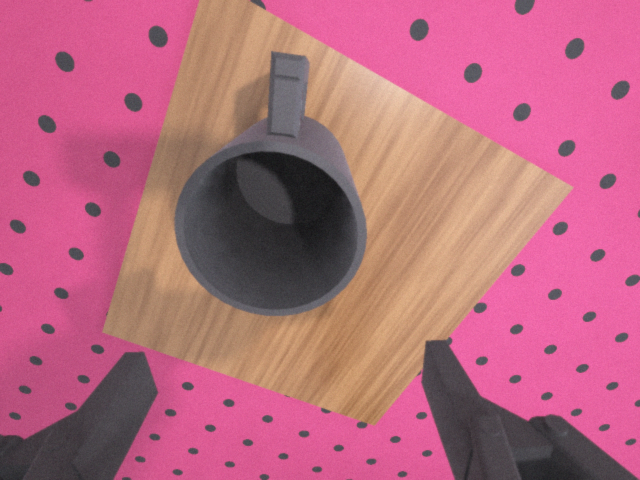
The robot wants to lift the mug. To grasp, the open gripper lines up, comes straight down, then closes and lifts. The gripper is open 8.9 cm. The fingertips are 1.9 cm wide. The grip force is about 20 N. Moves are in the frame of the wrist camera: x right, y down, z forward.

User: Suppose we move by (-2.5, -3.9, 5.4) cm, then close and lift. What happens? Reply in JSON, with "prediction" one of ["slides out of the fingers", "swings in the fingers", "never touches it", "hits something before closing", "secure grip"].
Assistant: {"prediction": "hits something before closing"}

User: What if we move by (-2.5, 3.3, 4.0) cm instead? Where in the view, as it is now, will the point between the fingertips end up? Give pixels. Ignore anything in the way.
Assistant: (237, 409)

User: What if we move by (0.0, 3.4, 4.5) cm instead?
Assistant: (296, 405)
